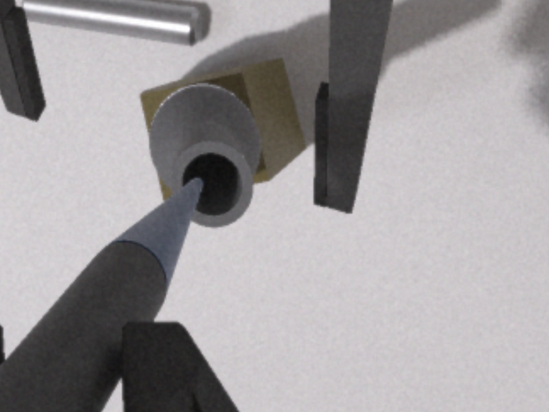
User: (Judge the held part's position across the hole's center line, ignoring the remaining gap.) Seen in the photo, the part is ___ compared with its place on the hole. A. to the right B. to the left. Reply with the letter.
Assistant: B
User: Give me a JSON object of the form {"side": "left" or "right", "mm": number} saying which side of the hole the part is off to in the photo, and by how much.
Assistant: {"side": "left", "mm": 2.9}
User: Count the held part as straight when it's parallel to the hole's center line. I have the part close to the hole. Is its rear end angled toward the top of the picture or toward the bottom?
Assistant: Bottom
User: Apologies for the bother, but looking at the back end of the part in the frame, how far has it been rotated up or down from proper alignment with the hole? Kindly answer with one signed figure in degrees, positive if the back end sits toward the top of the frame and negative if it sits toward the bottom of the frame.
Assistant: -6°
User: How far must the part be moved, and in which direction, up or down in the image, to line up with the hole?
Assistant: 2.2 mm down
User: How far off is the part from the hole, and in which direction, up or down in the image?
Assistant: 2.2 mm up
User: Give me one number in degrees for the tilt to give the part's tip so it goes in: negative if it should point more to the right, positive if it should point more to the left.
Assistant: +10°
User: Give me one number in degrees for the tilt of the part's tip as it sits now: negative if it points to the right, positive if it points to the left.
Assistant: -10°
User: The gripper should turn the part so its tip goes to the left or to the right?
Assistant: So the tip goes to the left.
